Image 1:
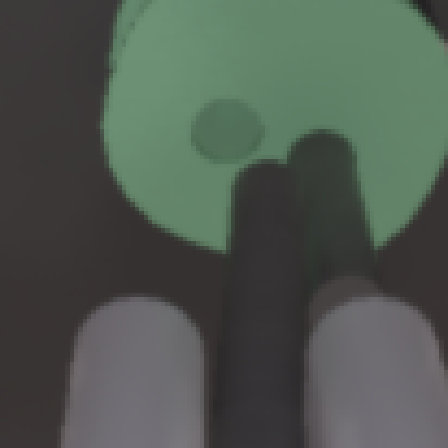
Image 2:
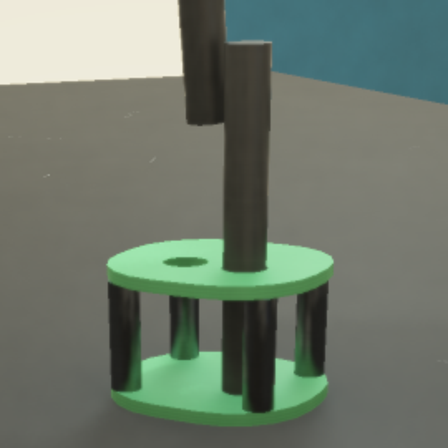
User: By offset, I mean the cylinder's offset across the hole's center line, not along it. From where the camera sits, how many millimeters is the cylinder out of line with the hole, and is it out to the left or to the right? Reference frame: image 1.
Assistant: 3.5 mm, to the right
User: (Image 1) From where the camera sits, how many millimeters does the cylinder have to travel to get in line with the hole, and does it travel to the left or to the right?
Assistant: 3.5 mm, to the left
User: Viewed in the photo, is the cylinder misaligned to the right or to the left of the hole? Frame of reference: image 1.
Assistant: Right
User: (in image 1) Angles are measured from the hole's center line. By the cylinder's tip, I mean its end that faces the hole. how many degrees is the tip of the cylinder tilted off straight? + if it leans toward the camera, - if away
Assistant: +4°
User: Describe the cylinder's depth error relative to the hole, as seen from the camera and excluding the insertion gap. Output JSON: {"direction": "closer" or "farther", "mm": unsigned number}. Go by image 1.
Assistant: {"direction": "closer", "mm": 2.3}
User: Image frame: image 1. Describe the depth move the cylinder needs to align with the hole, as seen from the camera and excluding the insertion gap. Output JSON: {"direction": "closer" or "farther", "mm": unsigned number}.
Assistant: {"direction": "farther", "mm": 2.3}
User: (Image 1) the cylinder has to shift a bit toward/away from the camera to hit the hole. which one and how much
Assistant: away, 2.3 mm
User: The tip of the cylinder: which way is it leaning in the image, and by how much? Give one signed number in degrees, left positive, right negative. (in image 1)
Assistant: -4°
